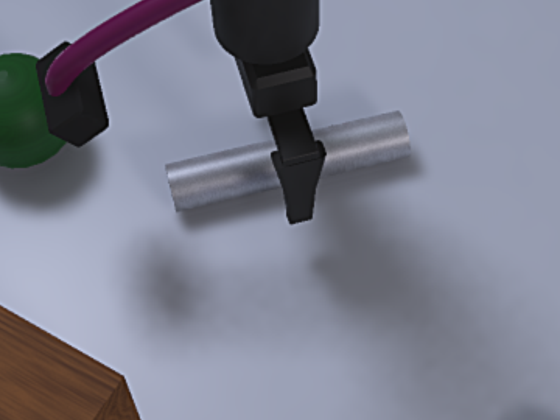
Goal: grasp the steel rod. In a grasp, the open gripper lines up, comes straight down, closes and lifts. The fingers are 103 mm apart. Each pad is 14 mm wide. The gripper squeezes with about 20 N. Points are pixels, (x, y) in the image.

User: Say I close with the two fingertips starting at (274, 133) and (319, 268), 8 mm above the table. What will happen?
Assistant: It's held firmly, and lifts cleanly.
